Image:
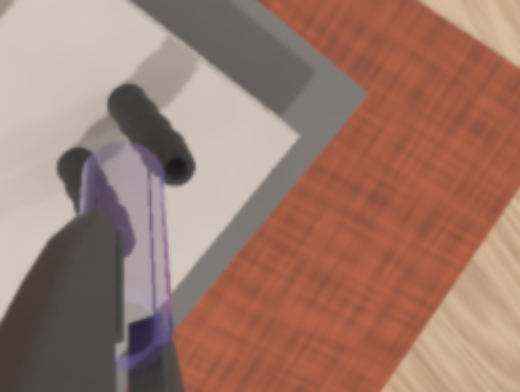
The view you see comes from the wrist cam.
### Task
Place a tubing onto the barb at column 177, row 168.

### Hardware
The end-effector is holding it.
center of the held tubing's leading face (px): (122, 175)
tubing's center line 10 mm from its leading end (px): (122, 216)
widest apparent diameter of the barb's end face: 39 px
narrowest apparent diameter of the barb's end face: 34 px
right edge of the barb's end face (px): (195, 166)
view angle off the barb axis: 29°
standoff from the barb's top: 2.0 mm
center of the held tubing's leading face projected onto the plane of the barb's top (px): (119, 170)
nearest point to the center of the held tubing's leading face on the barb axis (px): (181, 174)
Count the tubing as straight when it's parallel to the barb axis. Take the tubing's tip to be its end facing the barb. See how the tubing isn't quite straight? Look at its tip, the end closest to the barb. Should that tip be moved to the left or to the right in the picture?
Left
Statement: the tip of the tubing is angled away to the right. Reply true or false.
true
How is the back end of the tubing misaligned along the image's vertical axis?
Tilted down
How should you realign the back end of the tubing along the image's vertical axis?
Tilt it up
